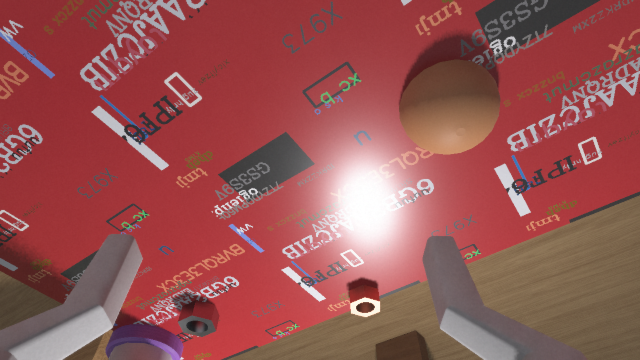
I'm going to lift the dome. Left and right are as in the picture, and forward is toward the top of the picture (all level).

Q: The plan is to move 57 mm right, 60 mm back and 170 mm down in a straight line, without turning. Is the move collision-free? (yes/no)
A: no
